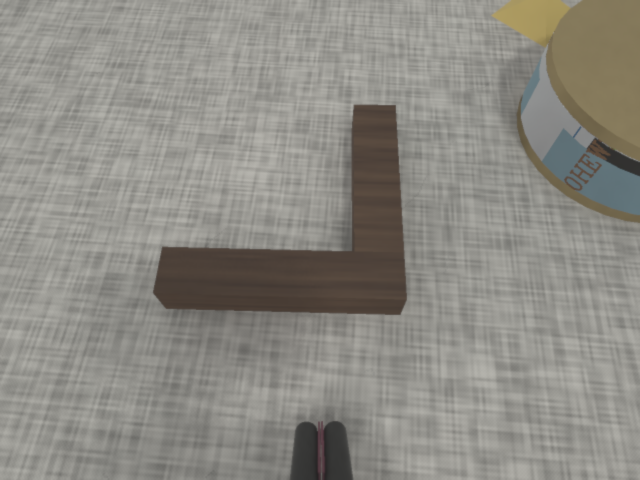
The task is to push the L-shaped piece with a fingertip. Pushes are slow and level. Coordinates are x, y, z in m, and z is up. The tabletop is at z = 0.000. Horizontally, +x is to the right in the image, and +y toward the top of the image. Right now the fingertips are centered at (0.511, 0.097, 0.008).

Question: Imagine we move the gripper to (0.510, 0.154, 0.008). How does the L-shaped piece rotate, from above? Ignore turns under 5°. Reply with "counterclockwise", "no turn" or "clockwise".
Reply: no turn
